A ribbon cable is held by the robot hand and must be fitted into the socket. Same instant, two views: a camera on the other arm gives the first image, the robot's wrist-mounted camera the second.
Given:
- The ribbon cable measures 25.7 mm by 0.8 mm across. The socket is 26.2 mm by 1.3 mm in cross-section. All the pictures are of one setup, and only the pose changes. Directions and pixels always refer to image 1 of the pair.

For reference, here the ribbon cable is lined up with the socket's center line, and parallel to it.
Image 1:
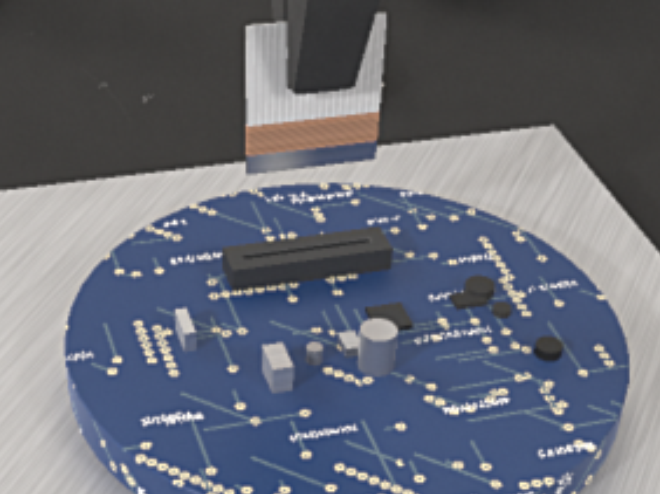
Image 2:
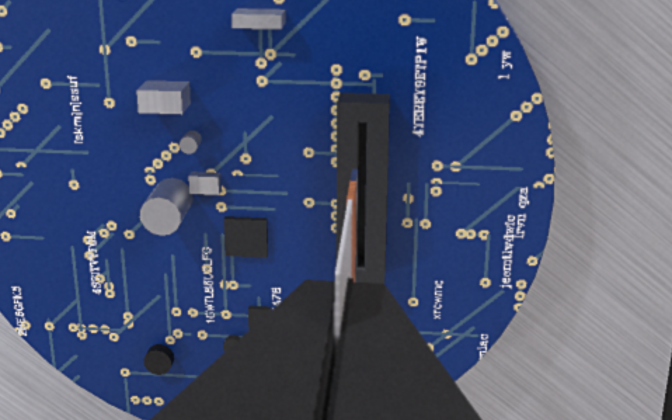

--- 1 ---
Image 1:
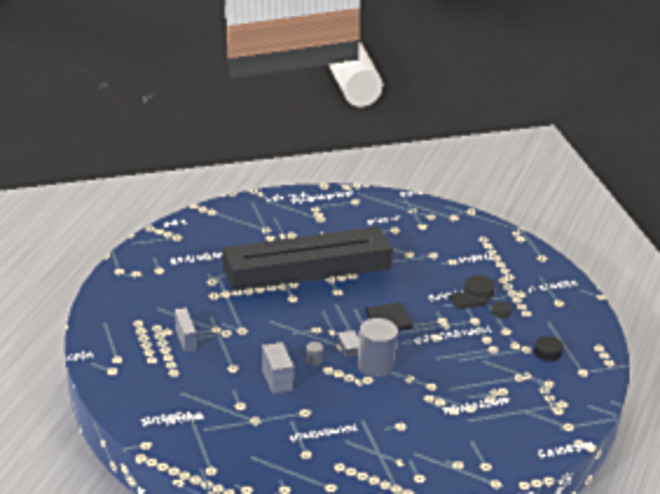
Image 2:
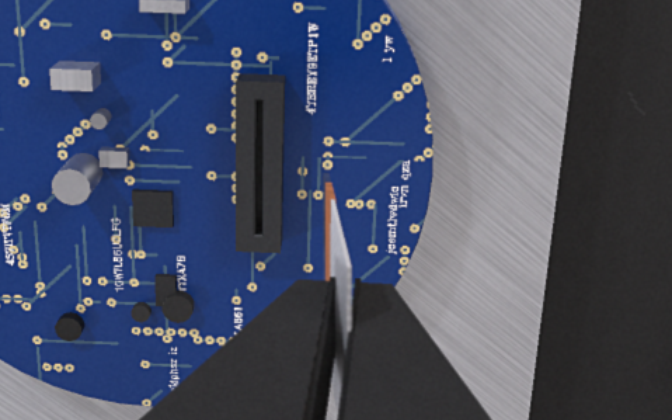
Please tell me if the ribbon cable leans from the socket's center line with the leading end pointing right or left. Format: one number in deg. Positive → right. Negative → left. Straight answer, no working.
+3.5
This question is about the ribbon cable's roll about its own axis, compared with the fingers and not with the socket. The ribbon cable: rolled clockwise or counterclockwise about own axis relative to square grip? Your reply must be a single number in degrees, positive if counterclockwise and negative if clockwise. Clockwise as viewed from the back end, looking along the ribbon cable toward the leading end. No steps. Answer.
+0.2
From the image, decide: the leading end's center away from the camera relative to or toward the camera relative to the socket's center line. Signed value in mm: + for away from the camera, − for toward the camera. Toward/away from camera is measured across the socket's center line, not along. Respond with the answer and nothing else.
+12.3
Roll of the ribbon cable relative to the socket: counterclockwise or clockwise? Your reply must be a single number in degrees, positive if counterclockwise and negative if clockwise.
+1.8
